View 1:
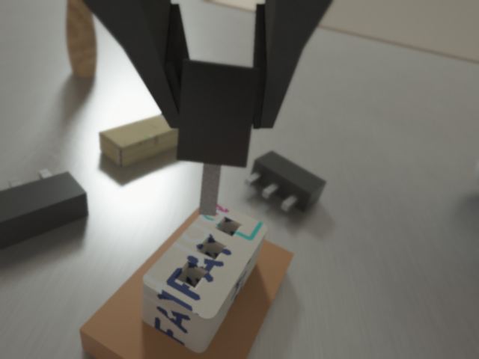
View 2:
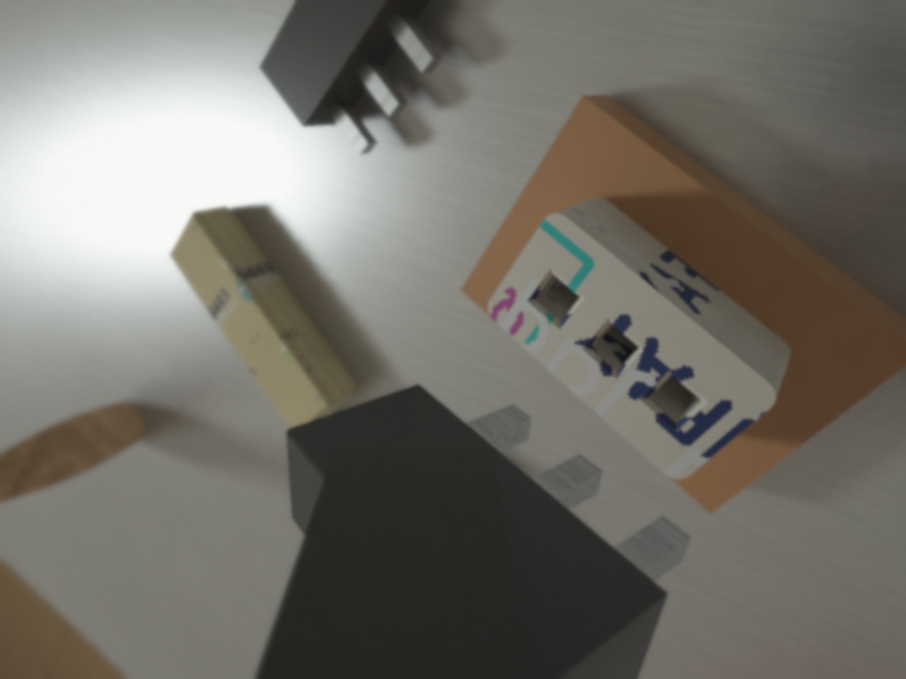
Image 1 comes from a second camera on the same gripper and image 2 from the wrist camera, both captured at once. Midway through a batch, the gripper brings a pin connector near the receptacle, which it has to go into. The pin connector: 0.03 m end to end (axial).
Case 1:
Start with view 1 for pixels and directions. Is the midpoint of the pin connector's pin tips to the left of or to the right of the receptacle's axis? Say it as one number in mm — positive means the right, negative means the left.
-3.2
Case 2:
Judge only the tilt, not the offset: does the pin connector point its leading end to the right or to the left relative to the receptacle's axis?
Right
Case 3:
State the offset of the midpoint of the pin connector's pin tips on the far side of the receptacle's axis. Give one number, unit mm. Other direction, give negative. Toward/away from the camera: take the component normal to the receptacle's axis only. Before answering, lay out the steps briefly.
View 1: leading end at (210, 193), receptacle at (212, 248)
View 2: leading end at (588, 473), receptacle at (612, 349)
Let g be the gap along the axis, d the offset away from view 1's camera, and s the offset to the right in view 1
s ≈ -3.2 mm
In view 1 it looks 12.8 mm out along the axis: 0.67 g + 0.74 d + 0.02 s = 12.8
In view 2 it looks 8.6 mm across the axis (down is positive): -0.9 d - 0.43 s = 8.6
Solving: g = 28.1 mm, d = -8.0 mm
Final answer: -8.0
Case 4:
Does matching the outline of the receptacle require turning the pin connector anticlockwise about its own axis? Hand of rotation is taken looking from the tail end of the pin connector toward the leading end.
No
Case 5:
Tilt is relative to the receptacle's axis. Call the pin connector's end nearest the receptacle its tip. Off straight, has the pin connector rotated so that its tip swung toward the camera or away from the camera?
Toward the camera
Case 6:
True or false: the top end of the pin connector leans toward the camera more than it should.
False
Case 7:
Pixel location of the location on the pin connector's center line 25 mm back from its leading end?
(221, 89)
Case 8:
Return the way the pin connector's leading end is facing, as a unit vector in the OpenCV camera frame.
[-0.12, 0.95, 0.28]
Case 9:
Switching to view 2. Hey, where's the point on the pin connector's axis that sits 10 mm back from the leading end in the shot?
(527, 506)
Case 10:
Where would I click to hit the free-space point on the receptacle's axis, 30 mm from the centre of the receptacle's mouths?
(528, 430)
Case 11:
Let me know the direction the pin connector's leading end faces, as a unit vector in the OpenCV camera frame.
[0.79, -0.25, 0.56]
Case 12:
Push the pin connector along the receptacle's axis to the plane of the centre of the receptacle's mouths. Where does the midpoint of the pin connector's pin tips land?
(655, 386)
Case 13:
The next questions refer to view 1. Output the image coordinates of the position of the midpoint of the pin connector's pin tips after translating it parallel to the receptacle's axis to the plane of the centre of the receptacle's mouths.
(197, 266)
